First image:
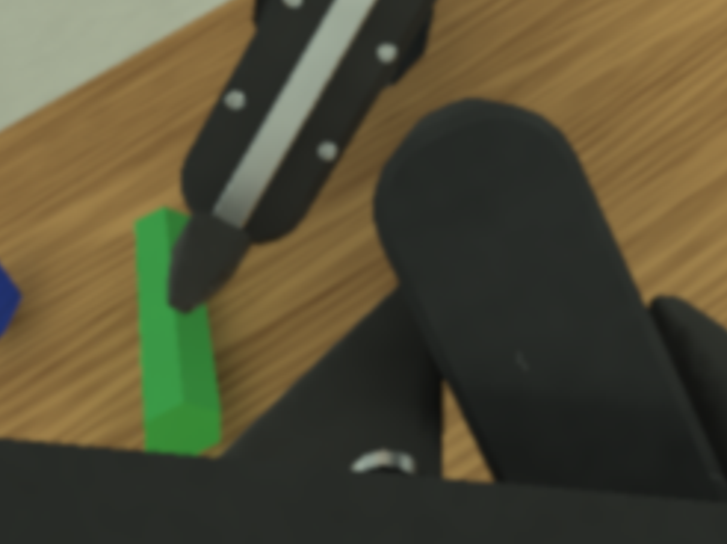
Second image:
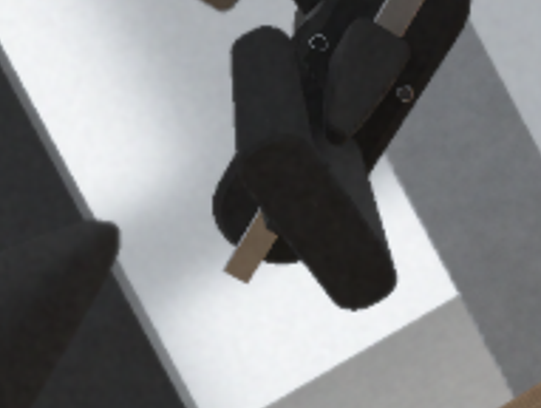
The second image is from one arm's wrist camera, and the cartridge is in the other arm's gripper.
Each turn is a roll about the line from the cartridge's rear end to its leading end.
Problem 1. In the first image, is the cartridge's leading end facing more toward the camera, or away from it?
Away

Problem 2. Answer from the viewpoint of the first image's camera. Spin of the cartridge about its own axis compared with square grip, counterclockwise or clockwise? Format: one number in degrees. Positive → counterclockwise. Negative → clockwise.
32

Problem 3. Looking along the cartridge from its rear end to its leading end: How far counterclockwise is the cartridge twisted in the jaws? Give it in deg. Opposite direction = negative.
32
